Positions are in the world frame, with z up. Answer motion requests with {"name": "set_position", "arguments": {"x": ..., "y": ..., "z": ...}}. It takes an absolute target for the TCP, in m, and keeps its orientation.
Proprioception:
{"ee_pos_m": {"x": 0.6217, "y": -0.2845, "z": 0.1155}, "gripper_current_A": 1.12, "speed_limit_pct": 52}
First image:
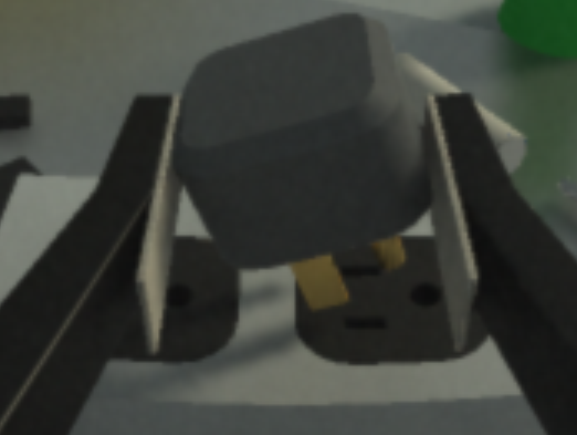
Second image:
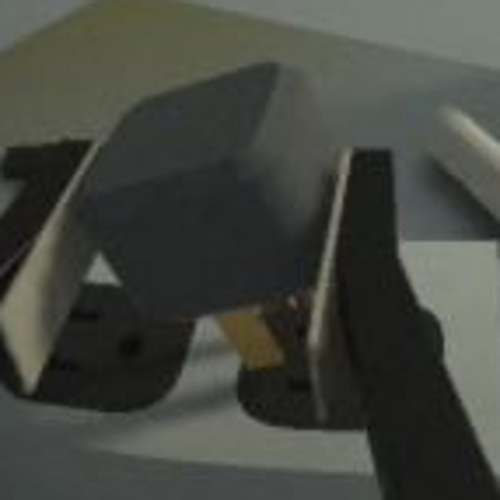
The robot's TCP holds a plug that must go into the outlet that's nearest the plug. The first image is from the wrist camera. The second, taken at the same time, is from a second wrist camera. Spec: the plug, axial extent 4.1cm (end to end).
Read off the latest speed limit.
52%

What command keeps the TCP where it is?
{"name": "set_position", "arguments": {"x": 0.6217, "y": -0.2845, "z": 0.1155}}
